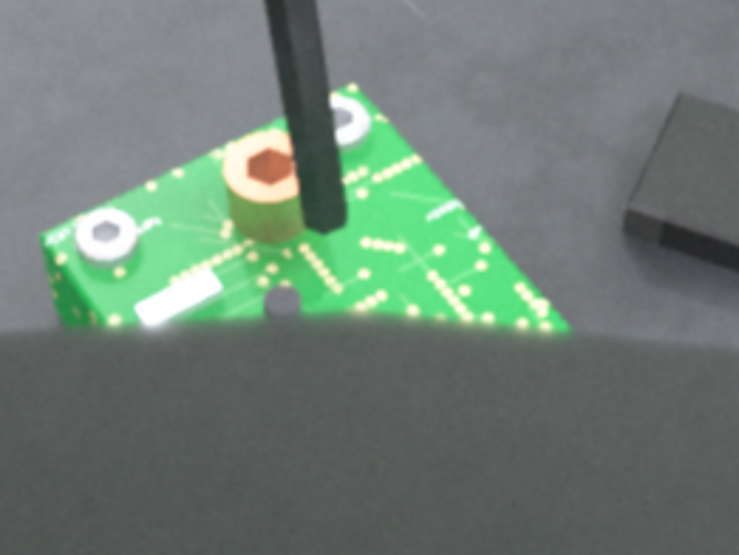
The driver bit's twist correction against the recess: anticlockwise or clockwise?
The twist correction is anticlockwise.
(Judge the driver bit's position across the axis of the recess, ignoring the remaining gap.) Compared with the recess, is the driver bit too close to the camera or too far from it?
Too close
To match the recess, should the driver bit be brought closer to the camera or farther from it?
Farther
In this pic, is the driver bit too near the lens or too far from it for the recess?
Too near
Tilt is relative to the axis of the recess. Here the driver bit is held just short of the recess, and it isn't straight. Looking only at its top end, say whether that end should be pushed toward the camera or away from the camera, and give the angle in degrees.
Toward the camera, 9°
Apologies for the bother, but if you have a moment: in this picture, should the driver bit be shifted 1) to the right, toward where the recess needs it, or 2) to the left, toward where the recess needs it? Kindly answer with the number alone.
2
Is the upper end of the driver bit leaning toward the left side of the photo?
Yes
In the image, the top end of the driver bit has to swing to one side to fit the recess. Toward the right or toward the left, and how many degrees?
Toward the right, 5°
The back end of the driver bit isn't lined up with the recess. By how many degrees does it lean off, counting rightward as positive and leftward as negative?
-5°
